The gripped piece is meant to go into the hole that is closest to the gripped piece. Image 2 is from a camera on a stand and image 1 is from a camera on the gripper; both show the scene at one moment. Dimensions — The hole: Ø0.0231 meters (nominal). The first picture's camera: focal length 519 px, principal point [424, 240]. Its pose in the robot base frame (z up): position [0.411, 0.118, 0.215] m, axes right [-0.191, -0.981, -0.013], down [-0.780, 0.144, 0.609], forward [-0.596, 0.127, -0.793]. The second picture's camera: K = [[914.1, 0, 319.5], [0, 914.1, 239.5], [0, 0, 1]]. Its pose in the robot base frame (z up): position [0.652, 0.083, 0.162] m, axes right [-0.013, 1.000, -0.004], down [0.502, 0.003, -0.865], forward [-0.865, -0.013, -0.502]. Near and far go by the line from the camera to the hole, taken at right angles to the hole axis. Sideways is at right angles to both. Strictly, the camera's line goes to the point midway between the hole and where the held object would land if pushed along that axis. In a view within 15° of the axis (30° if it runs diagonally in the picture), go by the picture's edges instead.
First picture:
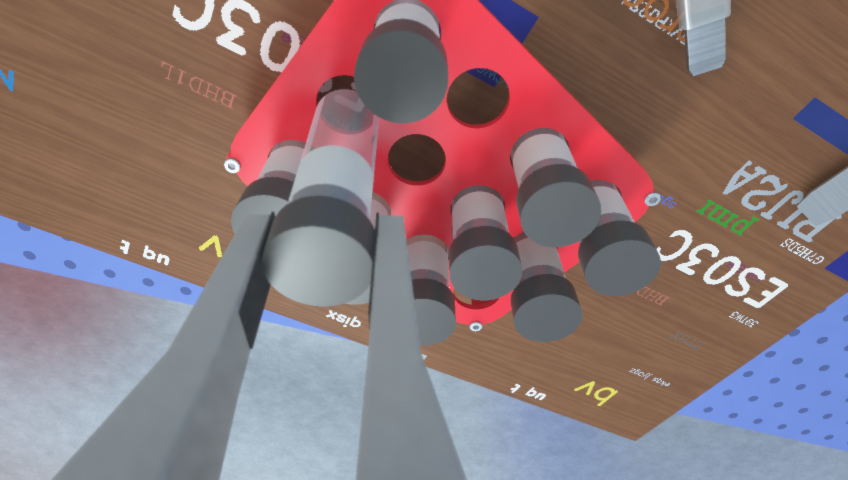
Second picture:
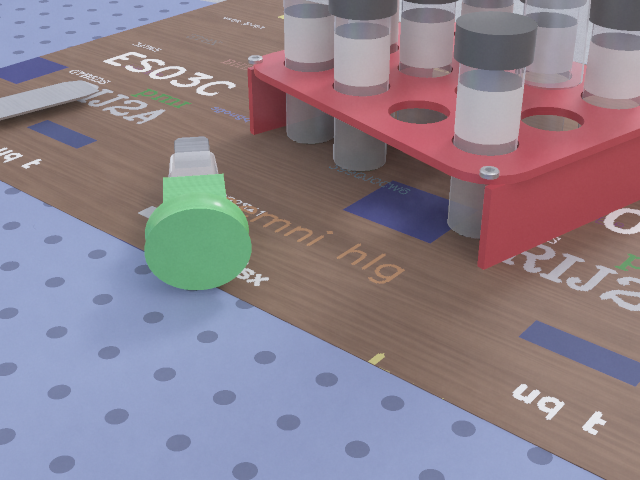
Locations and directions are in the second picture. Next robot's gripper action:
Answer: Tilt the gripped piece's rear end 2° right and 3° towards the camera, pivoting on its tip. Shift the gripped piece 2 mm right and 2 mm away from the camera. Then slide it straight in.

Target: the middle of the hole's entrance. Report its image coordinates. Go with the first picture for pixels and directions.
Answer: [347, 105]

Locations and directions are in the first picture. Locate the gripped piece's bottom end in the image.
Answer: [347, 117]

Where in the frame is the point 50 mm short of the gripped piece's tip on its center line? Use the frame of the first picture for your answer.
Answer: [330, 205]

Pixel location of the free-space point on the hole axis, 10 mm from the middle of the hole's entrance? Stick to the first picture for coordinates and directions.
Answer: [343, 117]

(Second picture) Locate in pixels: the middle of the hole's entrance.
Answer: [551, 118]

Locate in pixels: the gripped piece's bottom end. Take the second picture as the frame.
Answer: [550, 81]

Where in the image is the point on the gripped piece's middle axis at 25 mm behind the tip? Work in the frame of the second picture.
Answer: [557, 10]

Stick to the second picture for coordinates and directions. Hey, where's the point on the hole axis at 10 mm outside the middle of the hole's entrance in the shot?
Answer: [555, 92]

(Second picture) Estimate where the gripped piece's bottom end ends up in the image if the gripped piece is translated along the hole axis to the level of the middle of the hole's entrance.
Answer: [545, 120]

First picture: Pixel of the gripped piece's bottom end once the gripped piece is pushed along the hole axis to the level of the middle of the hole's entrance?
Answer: [352, 100]
